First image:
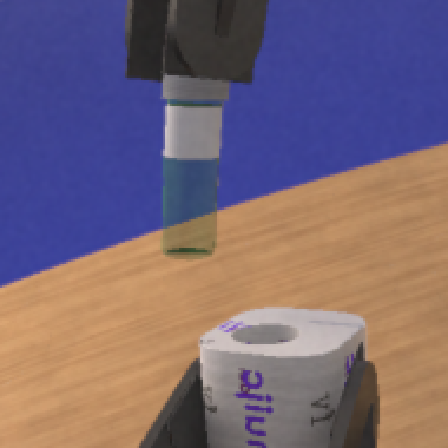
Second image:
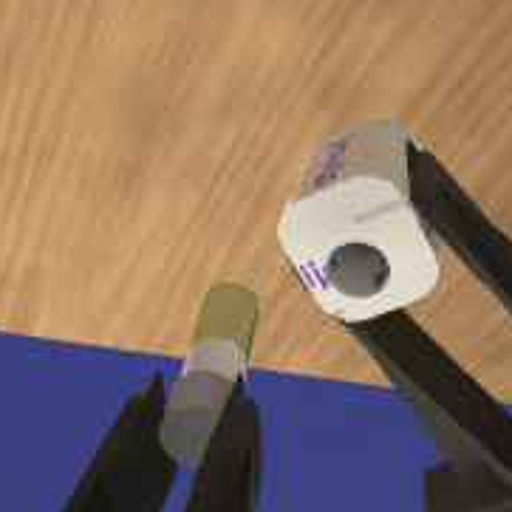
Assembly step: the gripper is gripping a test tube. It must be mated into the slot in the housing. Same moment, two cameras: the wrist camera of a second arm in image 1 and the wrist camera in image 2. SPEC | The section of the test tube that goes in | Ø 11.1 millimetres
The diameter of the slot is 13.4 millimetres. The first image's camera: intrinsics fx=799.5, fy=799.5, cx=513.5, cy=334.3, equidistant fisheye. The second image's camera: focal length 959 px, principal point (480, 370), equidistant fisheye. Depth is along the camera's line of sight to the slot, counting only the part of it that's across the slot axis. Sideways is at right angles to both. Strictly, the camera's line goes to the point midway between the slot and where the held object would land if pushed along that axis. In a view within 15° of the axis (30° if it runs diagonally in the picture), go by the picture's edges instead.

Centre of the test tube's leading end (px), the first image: (188, 253)
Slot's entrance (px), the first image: (266, 334)
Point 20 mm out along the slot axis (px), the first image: (263, 228)
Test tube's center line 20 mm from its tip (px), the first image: (191, 156)
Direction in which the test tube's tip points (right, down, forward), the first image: [-0.13, 0.94, 0.32]
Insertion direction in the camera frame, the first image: [-0.05, 0.96, 0.28]
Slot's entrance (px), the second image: (358, 270)
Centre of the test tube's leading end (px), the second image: (232, 304)
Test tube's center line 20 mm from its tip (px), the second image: (217, 362)
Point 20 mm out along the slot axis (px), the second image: (345, 324)
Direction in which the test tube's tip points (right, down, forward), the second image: [-0.08, -0.58, 0.81]
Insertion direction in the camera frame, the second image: [0.01, -0.59, 0.80]
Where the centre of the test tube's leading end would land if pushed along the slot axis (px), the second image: (245, 272)
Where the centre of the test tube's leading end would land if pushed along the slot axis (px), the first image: (191, 312)
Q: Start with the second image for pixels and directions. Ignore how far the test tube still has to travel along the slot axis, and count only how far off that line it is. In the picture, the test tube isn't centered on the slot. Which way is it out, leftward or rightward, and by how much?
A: Leftward, 22.1 mm
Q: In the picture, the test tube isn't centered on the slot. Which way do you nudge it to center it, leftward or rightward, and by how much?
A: Rightward, 22.1 mm
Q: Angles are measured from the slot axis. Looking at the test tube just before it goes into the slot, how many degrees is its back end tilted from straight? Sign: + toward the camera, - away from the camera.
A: +2°
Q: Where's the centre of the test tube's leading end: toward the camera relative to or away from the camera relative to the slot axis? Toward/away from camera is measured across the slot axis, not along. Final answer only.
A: Away
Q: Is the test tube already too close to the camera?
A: No
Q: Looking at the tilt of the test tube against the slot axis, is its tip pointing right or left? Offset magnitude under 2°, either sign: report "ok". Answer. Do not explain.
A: Left
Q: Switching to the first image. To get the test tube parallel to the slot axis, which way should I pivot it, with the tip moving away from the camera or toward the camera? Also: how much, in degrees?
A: 4° toward
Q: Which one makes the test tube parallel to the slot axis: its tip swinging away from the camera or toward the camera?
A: Toward
